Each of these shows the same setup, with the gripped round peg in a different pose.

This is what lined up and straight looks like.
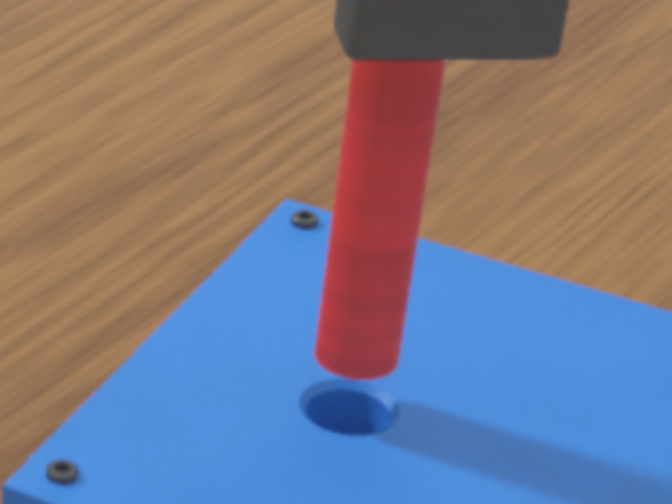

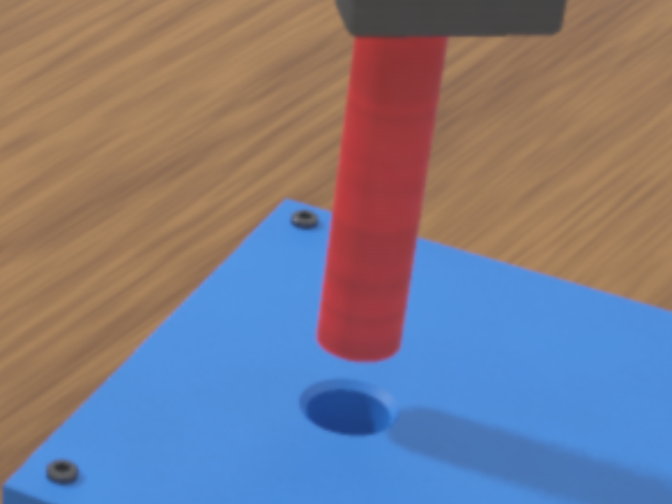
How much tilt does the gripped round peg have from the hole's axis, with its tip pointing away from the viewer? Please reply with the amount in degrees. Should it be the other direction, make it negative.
0
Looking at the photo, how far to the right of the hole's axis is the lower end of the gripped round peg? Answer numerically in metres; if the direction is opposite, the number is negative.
0.0000
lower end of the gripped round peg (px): (358, 339)
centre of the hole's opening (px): (349, 406)

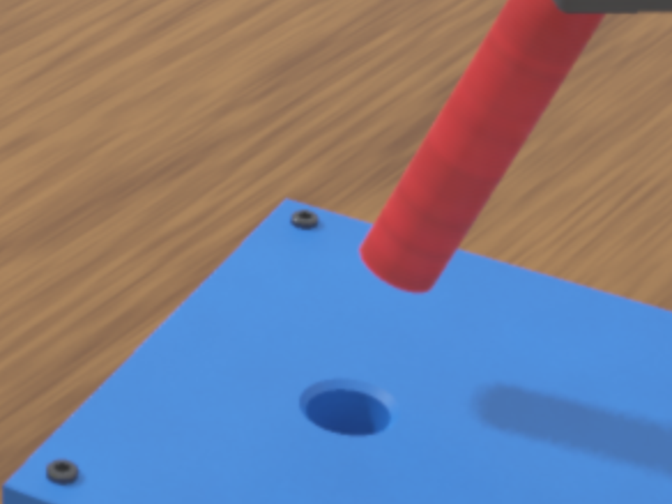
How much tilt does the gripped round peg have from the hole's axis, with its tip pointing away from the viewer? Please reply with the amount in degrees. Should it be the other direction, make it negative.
1
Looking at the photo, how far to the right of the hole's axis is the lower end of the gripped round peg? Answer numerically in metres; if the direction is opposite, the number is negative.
0.0035
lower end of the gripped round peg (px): (397, 265)
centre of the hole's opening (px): (349, 406)

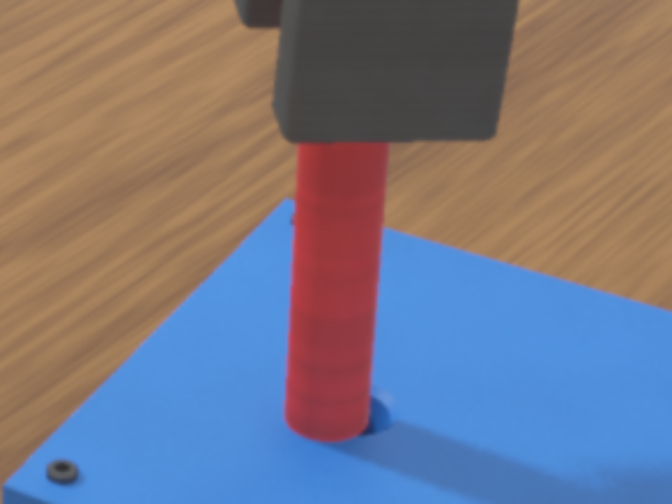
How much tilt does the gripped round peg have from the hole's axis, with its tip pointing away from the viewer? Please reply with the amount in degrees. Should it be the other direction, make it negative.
2
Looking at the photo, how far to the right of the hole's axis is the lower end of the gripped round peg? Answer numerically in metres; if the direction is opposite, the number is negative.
-0.0028
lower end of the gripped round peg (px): (326, 416)
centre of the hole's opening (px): (349, 406)

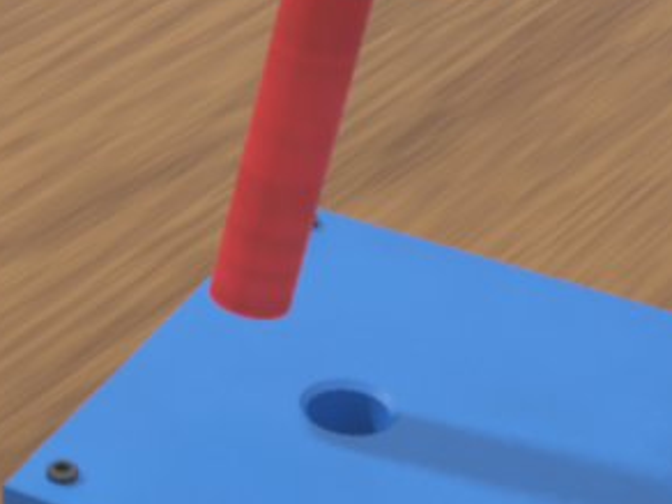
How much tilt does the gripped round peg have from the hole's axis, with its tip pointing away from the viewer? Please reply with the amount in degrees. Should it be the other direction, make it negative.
-5
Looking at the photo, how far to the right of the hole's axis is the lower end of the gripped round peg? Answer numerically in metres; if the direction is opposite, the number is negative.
-0.0146
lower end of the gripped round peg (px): (249, 298)
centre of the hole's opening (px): (349, 406)

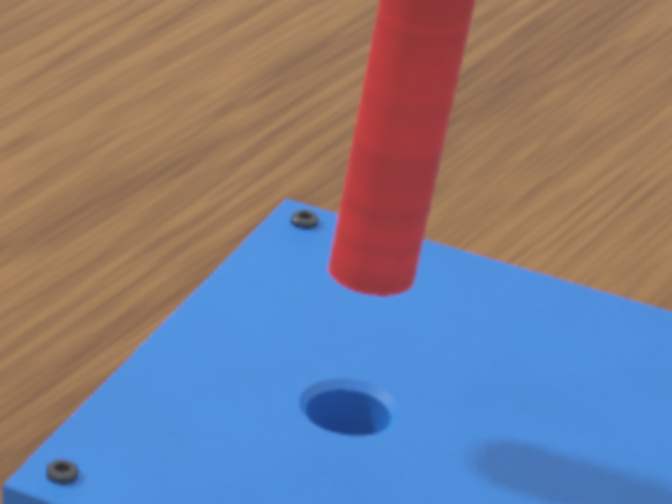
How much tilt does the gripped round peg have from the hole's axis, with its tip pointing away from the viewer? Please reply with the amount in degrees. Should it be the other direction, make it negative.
-1
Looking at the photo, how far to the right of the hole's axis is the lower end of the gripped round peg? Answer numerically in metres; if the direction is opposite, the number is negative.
0.0004
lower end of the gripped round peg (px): (371, 273)
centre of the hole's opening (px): (349, 406)

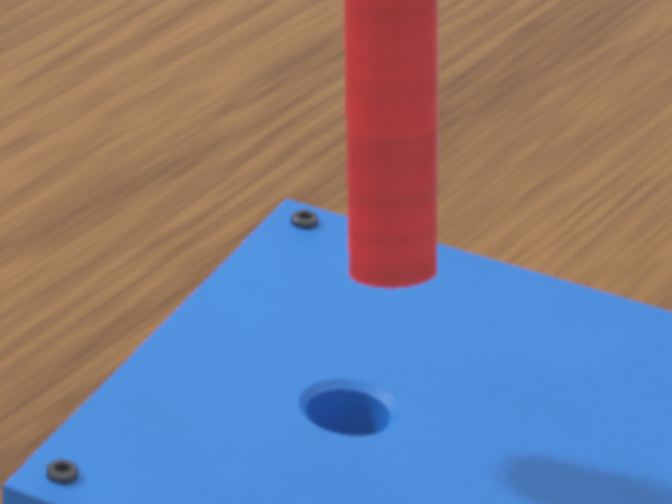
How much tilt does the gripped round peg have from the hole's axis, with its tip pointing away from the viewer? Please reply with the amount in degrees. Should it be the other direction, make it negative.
-9
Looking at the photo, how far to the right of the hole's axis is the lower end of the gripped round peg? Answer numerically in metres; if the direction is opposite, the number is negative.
0.0030
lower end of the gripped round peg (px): (392, 271)
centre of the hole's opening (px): (349, 406)

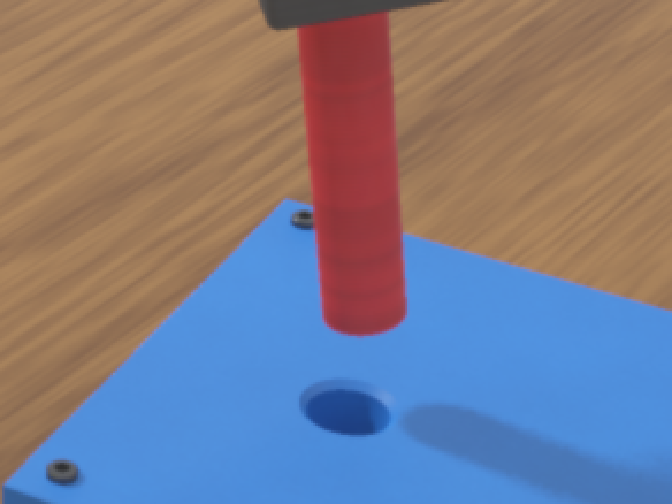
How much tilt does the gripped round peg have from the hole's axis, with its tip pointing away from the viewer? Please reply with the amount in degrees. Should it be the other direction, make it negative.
3
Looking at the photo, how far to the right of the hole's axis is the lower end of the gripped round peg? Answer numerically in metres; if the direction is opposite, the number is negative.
0.0003
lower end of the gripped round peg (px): (364, 312)
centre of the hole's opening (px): (349, 406)
